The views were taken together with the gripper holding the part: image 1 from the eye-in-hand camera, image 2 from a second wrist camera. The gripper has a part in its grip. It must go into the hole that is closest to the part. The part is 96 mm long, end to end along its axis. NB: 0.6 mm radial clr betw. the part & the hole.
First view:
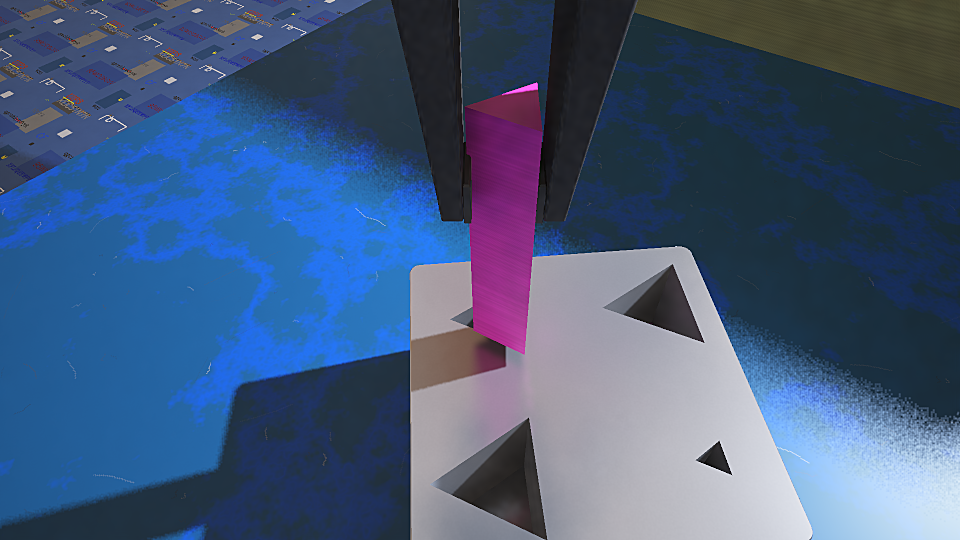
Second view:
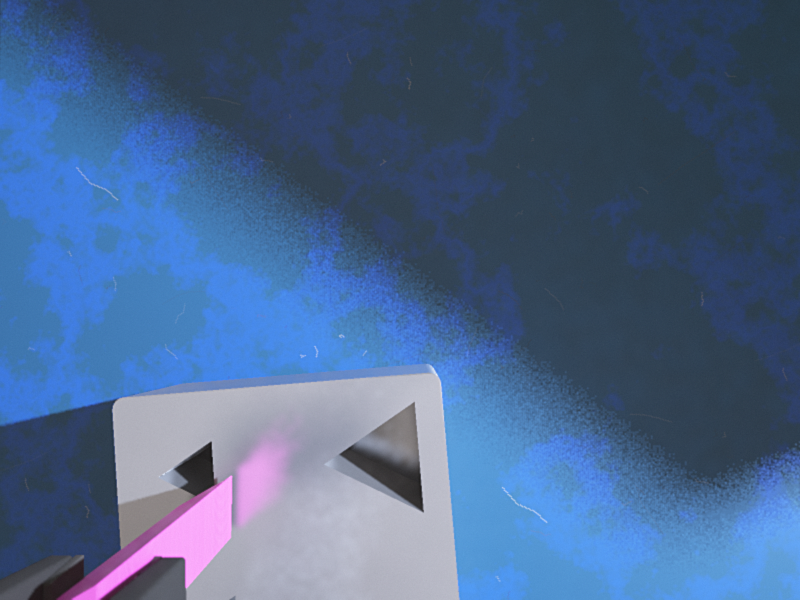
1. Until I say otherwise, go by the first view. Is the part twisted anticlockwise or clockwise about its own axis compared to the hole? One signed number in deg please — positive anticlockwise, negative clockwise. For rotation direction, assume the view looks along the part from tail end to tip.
-5

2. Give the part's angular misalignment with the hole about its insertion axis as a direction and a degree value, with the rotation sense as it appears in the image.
clockwise 5 deg

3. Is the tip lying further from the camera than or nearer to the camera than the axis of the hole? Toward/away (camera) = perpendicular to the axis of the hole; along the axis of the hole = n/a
Nearer

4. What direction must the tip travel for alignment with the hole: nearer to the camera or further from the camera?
Further
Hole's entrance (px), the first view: (484, 316)
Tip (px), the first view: (506, 330)
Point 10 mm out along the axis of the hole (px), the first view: (484, 301)
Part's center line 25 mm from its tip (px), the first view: (508, 288)
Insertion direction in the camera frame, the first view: [0.01, 0.66, 0.75]
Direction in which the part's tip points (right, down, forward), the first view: [0.01, 0.66, 0.75]
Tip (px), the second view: (213, 506)
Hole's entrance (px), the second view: (195, 474)
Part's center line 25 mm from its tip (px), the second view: (188, 528)
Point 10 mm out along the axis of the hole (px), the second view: (185, 481)
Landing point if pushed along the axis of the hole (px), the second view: (217, 502)
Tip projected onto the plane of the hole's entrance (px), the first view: (506, 337)
